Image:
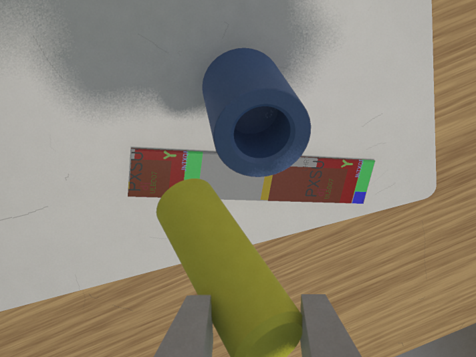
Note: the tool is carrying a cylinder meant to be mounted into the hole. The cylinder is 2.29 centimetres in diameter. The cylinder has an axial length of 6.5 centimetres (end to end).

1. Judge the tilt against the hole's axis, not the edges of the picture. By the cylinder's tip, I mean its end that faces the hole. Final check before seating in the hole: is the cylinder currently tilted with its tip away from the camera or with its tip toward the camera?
It is tilted with its tip 12° toward the camera.
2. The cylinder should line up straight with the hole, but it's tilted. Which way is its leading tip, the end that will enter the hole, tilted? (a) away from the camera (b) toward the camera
b
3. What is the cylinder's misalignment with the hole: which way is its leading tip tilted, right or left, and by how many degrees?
Left, 17 degrees
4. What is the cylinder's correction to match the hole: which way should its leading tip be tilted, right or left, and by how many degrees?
Right, 17 degrees
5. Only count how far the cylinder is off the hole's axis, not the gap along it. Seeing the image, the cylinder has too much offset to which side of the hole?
The left
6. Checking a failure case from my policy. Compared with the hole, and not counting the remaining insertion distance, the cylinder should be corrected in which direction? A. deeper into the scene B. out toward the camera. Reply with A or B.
B
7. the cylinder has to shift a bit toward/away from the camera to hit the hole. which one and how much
toward, 9.4 mm
